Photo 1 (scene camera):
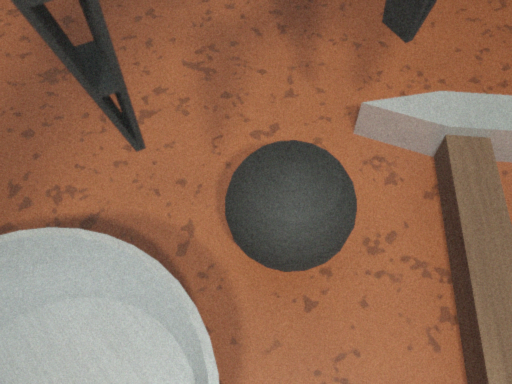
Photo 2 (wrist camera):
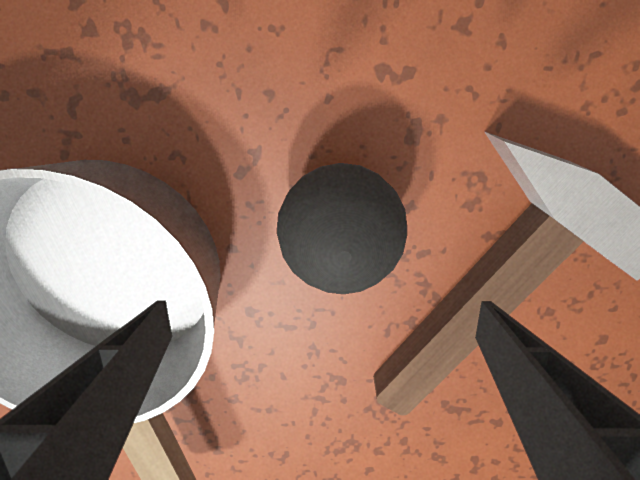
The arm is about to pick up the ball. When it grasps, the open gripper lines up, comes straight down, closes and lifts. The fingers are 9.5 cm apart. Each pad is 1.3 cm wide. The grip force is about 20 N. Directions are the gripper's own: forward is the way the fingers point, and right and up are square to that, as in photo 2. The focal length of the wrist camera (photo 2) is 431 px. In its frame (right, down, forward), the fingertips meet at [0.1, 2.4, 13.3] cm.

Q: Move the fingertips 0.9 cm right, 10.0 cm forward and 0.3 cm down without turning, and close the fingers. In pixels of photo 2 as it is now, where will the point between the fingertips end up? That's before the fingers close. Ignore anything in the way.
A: [340, 215]

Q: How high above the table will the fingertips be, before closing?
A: 1.4 cm

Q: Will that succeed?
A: Yes
